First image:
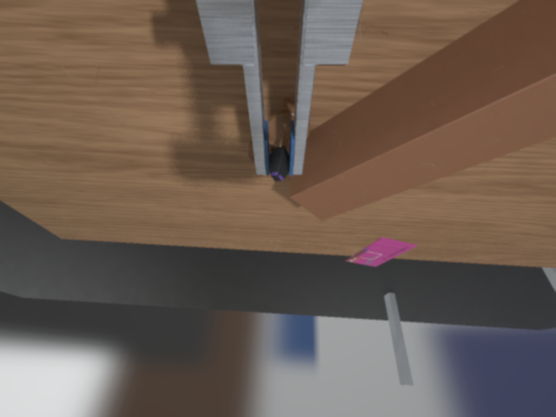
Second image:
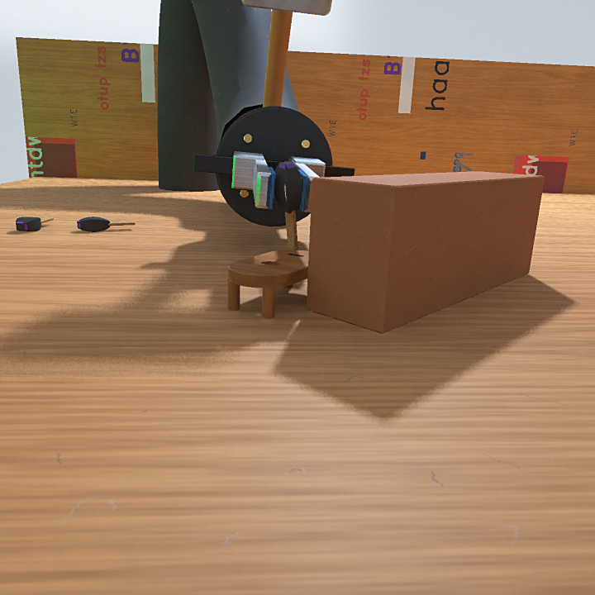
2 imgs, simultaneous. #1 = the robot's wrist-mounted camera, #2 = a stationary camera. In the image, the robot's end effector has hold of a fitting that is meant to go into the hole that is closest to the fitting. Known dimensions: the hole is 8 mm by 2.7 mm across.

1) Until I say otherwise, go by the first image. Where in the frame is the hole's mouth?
(289, 129)

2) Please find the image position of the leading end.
(287, 127)

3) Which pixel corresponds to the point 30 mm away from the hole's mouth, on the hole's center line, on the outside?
(287, 164)

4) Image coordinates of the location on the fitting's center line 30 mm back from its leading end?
(278, 166)

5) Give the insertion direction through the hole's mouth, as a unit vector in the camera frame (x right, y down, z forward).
[0.05, -0.82, 0.57]

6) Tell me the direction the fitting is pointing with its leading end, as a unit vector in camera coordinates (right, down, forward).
[0.18, -0.89, 0.43]

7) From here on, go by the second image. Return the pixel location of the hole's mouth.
(296, 255)

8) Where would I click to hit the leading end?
(293, 248)

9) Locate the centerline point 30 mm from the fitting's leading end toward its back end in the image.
(287, 181)

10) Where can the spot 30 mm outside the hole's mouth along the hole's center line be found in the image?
(298, 185)

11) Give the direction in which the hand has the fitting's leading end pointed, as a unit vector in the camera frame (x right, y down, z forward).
[0.08, 0.90, 0.43]

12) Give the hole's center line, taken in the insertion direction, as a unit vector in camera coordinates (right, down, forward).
[-0.04, 0.96, 0.28]

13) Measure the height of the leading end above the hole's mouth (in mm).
2.3 mm

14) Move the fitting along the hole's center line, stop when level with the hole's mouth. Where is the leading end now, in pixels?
(292, 253)

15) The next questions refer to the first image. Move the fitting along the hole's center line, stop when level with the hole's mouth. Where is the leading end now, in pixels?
(287, 124)

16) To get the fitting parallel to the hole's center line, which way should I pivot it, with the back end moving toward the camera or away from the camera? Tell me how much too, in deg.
Toward, 9 degrees

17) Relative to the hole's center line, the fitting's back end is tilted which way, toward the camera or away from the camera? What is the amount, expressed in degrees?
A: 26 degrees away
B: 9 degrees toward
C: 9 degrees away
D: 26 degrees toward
C

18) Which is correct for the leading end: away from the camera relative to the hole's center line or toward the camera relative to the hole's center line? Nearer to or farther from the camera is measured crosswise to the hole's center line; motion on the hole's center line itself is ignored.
Toward

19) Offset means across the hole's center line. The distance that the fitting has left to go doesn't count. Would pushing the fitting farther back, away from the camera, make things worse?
No

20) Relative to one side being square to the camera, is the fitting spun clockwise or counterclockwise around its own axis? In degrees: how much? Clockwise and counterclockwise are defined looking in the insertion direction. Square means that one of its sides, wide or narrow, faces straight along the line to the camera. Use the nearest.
Counterclockwise, 32 degrees

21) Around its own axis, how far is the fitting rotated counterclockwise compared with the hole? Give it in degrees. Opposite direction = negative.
-31

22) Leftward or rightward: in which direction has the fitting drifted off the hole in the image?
Leftward

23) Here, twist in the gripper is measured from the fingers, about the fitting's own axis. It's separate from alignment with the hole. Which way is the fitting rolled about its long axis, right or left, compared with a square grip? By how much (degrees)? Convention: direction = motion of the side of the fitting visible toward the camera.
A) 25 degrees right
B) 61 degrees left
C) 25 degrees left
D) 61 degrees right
C

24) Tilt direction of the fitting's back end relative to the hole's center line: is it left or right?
Left

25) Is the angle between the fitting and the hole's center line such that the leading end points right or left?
Right

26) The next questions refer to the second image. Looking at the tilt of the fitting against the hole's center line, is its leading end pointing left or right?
Right

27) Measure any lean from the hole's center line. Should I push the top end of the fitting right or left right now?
Right
